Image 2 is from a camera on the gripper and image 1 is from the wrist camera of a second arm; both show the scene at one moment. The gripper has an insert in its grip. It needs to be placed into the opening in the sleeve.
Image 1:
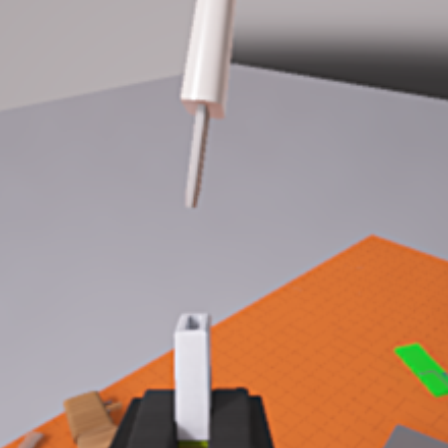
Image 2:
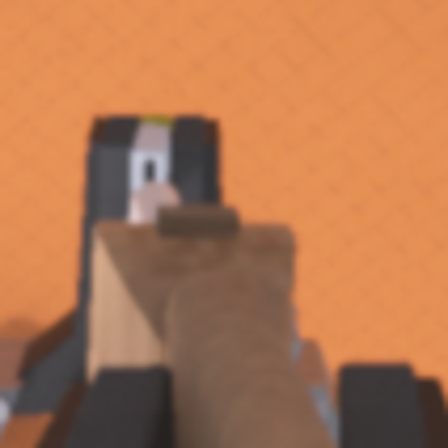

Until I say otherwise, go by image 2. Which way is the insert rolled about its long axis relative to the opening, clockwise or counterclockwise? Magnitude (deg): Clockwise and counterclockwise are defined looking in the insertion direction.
clockwise, 2°
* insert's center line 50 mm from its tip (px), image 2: (193, 357)
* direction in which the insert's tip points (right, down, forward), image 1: [-0.13, 0.99, 0.04]
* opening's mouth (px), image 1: (193, 322)
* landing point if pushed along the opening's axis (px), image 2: (148, 180)
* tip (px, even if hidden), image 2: (142, 215)
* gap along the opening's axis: 16.2 mm
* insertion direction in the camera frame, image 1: [0.01, 0.99, 0.10]
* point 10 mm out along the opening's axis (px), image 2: (144, 211)
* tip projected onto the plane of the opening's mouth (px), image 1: (193, 319)
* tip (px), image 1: (191, 207)

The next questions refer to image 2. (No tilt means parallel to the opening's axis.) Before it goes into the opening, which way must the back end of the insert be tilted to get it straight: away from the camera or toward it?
The back end must be tilted 4° away from the camera.

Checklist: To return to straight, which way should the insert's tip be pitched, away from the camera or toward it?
The tip should be pitched 4° toward the camera.

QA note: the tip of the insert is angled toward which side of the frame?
Left

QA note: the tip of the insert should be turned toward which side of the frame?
Right
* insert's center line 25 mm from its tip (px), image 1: (214, 29)
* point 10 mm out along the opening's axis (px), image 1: (192, 252)
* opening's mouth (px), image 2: (148, 189)

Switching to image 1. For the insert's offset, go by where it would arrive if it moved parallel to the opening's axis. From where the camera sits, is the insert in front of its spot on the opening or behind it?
behind

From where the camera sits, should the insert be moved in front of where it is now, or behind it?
in front
